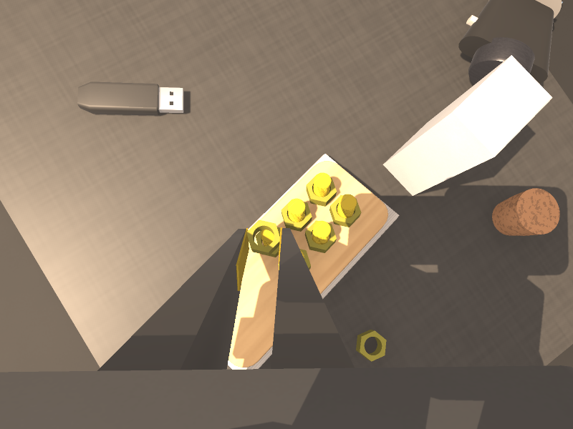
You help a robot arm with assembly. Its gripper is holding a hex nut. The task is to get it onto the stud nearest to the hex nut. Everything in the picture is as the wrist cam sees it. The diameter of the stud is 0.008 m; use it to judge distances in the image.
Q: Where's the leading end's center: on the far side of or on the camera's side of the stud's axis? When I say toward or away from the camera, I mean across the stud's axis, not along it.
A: camera's side
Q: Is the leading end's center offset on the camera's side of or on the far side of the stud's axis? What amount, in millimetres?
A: camera's side, 3 mm
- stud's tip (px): x=269, y=233
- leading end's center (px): x=264, y=239
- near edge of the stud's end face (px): x=271, y=241
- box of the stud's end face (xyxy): [260, 225, 278, 241]
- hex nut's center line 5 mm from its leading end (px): x=263, y=237
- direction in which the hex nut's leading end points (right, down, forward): [0.03, 0.29, 0.96]
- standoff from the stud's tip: 3 mm
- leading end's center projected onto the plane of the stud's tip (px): x=265, y=241
